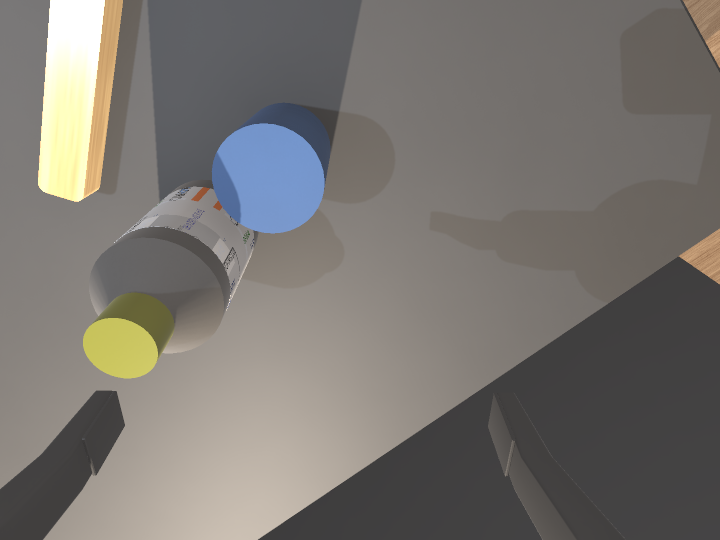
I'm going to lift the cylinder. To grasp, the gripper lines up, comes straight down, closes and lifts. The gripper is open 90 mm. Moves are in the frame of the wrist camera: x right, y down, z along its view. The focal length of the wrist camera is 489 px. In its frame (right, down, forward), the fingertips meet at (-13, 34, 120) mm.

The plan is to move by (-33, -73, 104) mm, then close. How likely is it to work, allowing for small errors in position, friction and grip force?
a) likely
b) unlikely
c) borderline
c
